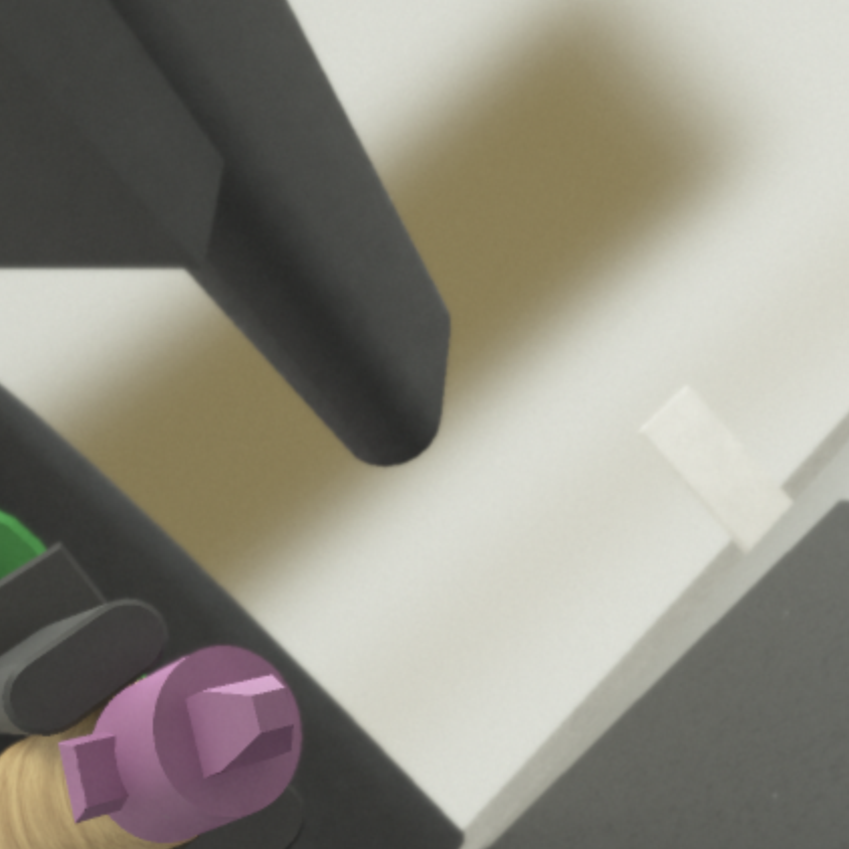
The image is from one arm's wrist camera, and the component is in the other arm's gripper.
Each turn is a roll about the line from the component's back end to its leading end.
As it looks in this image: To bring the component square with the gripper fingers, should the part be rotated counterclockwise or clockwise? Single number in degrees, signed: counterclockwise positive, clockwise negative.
26.3
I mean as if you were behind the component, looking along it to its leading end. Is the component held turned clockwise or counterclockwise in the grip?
Counterclockwise
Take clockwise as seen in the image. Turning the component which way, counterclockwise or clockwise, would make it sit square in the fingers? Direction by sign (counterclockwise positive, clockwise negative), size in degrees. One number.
26.3
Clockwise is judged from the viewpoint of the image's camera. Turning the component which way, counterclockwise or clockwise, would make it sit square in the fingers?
Counterclockwise
